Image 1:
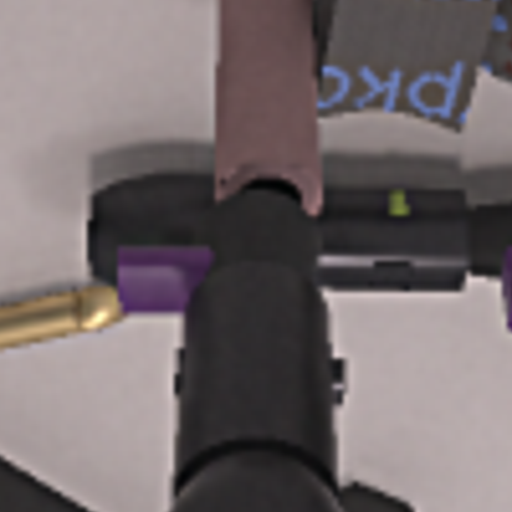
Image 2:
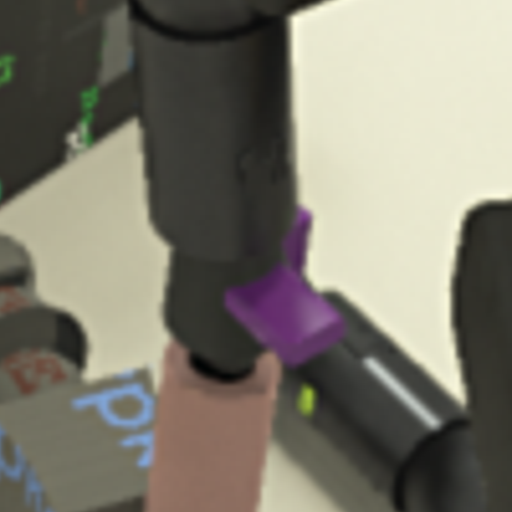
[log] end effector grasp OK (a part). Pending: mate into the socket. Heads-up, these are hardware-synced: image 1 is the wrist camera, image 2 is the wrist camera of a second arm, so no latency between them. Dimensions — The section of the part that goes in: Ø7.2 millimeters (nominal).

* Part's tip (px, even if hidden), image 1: (256, 213)
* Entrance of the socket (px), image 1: (268, 200)
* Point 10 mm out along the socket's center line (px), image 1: (270, 262)
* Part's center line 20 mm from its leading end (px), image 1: (256, 316)
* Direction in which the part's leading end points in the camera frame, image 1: [0.00, -0.57, 0.82]
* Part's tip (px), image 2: (233, 353)
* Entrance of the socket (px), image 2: (221, 360)
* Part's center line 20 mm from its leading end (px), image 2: (224, 214)
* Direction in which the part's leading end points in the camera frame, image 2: [0.11, 0.82, 0.56]
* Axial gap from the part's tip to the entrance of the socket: 1.8 mm
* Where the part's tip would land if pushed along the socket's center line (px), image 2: (232, 366)
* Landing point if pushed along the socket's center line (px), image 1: (256, 202)

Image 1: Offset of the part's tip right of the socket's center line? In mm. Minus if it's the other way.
-1.4

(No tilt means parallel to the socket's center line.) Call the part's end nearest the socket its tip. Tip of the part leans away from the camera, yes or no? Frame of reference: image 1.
Yes

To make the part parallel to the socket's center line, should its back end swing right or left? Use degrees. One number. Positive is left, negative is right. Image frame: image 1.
-1

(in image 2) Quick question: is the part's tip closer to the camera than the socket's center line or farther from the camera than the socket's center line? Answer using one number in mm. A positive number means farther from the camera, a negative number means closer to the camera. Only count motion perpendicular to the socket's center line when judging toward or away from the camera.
-0.8
